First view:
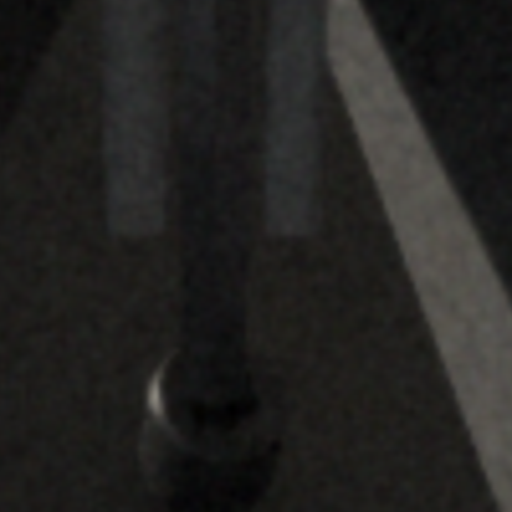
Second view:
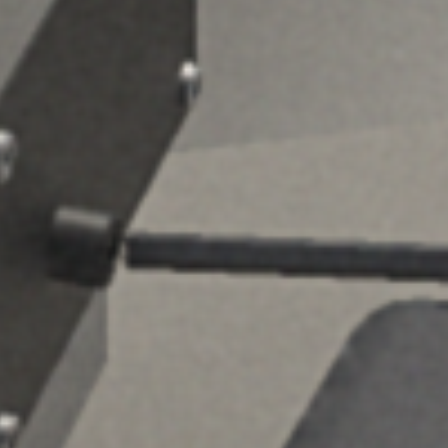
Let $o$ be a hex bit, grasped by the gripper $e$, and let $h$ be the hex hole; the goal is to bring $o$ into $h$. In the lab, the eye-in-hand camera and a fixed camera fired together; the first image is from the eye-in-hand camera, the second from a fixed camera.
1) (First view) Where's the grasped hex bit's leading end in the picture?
(213, 380)
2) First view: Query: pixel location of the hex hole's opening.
(221, 394)
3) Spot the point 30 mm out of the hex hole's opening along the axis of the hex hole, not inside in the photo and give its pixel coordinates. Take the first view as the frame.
(301, 37)
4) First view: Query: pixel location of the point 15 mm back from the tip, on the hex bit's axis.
(214, 200)
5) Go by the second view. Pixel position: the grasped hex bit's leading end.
(126, 250)
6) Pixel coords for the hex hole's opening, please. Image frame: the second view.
(112, 253)
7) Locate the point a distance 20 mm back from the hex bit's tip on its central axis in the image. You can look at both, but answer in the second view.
(311, 258)
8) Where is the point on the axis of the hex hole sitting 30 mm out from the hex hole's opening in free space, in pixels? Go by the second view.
(387, 303)
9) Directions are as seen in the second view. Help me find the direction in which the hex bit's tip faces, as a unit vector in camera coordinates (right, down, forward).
[-0.98, -0.03, 0.17]
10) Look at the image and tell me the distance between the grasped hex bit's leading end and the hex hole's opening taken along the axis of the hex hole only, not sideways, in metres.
0.002
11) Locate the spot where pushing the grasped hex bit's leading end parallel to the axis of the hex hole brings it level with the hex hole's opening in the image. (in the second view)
(112, 248)
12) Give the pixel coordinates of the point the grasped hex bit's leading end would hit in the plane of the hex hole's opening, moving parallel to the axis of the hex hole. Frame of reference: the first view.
(209, 396)
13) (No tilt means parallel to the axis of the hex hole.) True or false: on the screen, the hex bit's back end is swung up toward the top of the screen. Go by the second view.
True
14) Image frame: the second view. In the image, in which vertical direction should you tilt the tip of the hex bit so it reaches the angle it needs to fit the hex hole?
Up
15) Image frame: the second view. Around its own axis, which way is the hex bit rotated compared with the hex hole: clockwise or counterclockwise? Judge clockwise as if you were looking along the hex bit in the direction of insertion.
clockwise
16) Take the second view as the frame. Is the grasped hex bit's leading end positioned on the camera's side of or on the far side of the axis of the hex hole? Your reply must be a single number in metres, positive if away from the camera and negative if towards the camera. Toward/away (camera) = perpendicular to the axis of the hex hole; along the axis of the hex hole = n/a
0.000
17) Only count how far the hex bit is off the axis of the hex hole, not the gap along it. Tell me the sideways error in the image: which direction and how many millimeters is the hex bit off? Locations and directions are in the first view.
Left, 1 mm
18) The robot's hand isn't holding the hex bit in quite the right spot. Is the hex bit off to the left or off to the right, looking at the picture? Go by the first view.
It's off to the left.
